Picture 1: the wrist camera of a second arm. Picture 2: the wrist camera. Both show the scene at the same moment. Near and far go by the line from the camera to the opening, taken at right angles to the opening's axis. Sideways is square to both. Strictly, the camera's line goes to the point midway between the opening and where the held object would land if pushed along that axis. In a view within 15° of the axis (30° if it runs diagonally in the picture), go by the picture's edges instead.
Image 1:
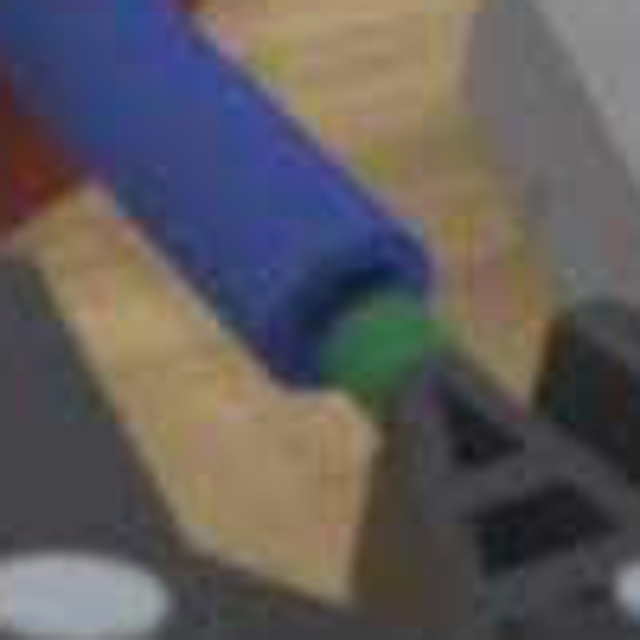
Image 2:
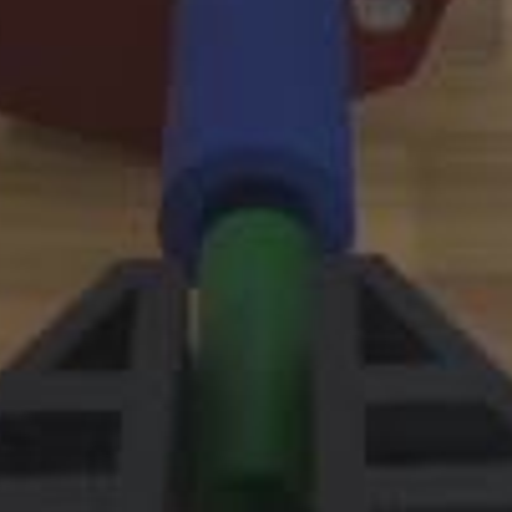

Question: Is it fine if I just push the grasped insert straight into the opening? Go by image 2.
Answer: Yes. It's lined up and straight, so push it straight in.
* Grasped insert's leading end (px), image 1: x=373, y=339
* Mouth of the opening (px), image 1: x=349, y=315
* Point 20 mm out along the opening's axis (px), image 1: x=556, y=532
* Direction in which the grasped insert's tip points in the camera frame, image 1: [-0.41, -0.60, 0.69]
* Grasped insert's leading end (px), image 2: x=256, y=255
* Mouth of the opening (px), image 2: x=256, y=226
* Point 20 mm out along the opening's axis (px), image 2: x=251, y=494
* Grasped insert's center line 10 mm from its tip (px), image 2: x=253, y=383
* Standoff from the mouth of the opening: 2.5 mm
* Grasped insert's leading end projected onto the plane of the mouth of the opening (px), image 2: x=256, y=226
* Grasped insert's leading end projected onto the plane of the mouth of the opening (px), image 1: x=349, y=314
